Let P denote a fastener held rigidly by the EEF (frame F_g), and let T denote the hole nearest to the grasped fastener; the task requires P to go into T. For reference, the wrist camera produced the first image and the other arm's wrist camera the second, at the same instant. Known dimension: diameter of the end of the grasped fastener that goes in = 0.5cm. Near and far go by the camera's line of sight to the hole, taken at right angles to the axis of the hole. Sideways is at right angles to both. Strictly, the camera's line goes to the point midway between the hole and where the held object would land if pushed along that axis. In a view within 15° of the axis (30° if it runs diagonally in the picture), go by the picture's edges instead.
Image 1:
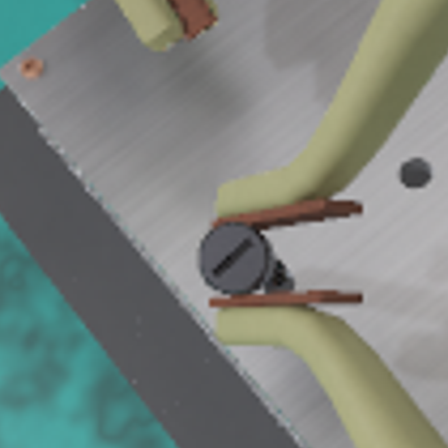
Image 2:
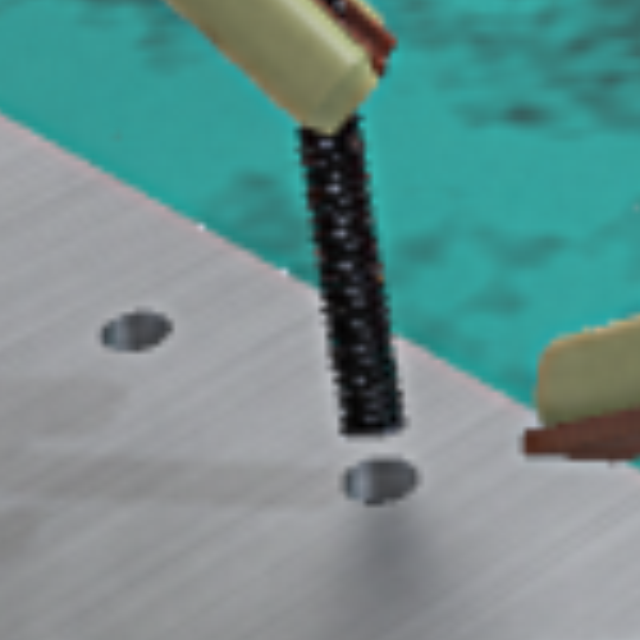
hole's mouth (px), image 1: (278, 283)
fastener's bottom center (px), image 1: (273, 273)
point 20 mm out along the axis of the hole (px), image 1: (255, 231)
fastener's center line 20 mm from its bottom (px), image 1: (252, 265)
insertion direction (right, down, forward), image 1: [0.20, 0.33, 0.92]
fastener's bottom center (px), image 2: (373, 430)
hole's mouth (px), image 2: (380, 480)
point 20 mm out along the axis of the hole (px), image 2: (344, 241)
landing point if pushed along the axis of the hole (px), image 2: (380, 479)
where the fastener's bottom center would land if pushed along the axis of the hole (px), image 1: (278, 284)
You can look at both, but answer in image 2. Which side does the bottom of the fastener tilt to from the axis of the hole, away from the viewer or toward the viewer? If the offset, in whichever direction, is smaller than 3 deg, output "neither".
toward
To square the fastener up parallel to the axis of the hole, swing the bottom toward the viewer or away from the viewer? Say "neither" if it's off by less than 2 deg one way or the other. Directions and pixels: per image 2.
away
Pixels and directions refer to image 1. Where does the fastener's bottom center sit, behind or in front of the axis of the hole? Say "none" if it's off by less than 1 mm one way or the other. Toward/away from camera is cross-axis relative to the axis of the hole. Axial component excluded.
none
